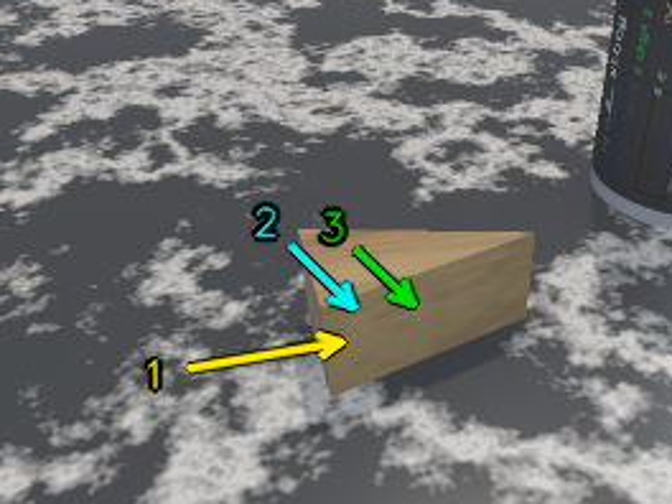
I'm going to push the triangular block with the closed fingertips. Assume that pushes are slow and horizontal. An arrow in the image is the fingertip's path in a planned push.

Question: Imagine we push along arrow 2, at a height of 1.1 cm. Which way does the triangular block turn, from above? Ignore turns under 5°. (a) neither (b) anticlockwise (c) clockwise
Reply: b
